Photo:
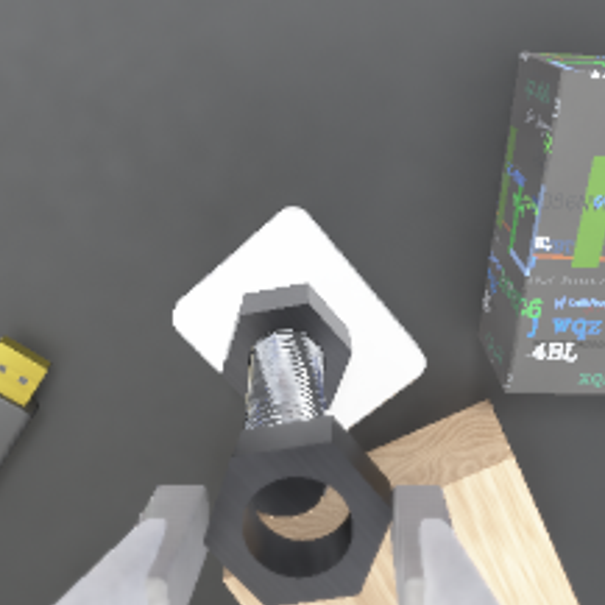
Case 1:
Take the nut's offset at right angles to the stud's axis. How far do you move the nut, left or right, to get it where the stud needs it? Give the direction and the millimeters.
3 mm left

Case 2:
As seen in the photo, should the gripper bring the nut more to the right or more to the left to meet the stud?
It should bring it more to the left.

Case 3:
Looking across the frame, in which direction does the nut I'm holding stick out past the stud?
To the right.

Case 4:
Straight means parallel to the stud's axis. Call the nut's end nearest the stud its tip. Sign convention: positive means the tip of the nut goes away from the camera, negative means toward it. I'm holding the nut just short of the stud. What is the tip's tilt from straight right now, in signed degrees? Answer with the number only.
11

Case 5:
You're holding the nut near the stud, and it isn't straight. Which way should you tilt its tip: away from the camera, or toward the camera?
toward

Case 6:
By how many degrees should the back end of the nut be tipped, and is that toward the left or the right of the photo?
3°, toward the right.
